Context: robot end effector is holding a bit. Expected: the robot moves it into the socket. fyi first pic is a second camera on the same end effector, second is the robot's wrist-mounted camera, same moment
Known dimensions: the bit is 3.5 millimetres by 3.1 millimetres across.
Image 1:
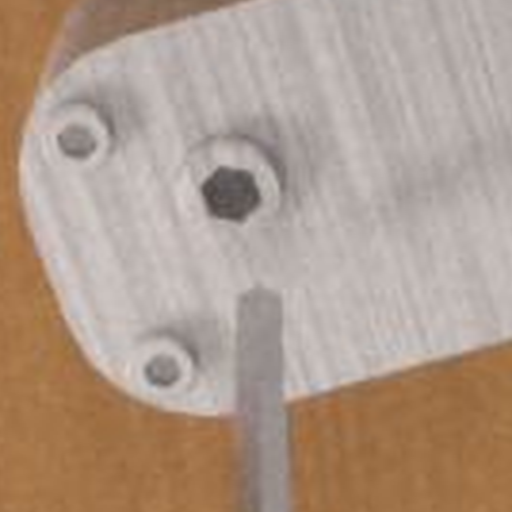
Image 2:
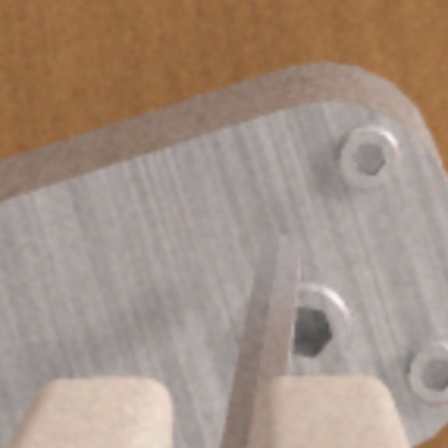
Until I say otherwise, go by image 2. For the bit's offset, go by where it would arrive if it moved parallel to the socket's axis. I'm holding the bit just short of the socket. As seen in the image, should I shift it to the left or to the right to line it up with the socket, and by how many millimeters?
To the right, 1.8 mm
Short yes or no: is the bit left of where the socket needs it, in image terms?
Yes
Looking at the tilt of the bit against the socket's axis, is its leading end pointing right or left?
right
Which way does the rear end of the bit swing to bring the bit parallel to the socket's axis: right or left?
right
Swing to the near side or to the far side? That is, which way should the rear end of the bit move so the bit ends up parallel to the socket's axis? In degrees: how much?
far side, 2°
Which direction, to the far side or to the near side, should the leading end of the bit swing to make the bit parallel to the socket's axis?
near side
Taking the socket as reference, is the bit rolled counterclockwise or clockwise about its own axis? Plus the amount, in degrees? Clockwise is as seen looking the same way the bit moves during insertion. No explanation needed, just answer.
clockwise, 18°
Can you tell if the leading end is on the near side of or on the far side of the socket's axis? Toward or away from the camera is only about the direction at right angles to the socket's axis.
near side
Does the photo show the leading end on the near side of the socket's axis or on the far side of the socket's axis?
near side
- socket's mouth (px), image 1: (231, 194)
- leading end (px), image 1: (259, 307)
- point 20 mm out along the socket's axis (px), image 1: (217, 322)
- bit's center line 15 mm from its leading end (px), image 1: (260, 417)
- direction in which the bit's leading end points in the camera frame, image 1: [-0.02, -0.41, 0.91]
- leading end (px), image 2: (280, 256)
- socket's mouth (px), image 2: (305, 332)
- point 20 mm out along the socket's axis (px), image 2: (309, 420)
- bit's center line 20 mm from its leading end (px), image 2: (270, 326)
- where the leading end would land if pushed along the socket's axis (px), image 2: (281, 245)
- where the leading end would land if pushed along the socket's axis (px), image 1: (260, 287)
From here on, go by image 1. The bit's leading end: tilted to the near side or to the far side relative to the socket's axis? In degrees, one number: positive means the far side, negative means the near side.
-2
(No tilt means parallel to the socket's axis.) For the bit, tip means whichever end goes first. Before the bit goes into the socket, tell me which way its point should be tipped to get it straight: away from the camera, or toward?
Away
